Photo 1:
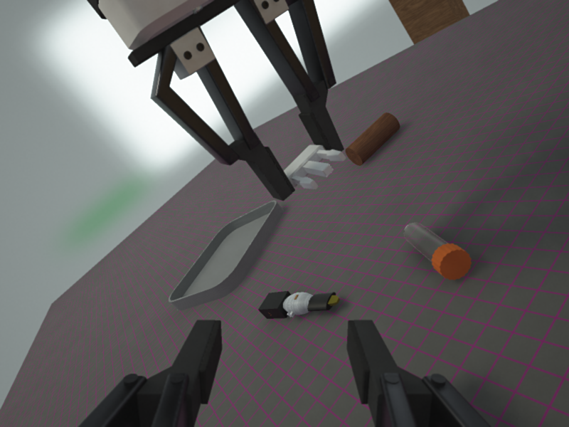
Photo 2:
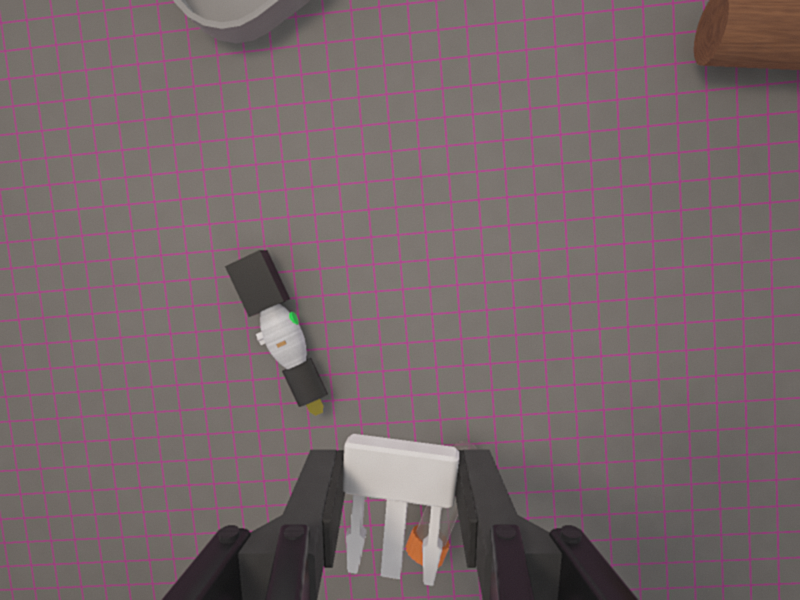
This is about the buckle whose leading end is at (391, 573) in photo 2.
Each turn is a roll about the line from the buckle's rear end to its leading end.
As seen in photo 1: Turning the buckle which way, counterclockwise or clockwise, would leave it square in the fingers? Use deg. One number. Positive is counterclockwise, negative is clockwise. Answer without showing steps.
-7

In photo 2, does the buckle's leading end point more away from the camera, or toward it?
Away
